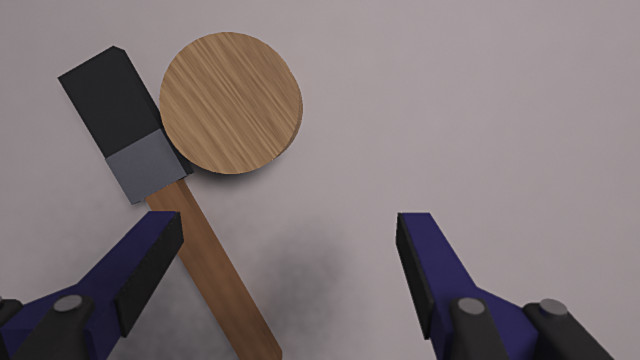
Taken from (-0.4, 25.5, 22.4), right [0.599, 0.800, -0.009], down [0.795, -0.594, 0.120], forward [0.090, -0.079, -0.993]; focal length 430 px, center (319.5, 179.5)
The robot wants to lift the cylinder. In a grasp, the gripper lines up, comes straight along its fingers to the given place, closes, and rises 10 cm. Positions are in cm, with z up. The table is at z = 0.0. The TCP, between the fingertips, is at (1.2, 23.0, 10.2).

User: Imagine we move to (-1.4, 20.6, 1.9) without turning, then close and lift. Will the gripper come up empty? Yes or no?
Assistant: Yes

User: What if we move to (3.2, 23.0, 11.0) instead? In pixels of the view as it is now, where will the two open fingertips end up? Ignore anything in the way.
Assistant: (218, 289) and (443, 291)
